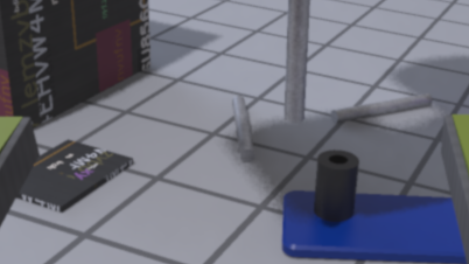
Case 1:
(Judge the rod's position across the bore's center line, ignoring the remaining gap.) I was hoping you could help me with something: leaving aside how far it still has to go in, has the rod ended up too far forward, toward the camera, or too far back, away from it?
forward
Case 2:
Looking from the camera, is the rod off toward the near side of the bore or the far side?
Near side
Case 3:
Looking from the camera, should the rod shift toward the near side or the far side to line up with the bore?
Far side
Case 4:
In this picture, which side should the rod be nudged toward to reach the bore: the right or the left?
It should be nudged toward the right.
